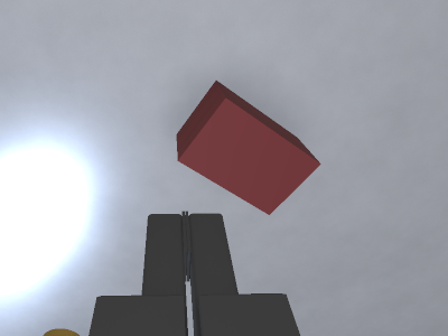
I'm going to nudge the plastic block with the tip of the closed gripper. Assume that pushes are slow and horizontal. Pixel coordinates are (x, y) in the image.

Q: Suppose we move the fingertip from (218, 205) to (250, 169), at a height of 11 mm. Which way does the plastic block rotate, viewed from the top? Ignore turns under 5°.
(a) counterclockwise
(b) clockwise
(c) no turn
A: a
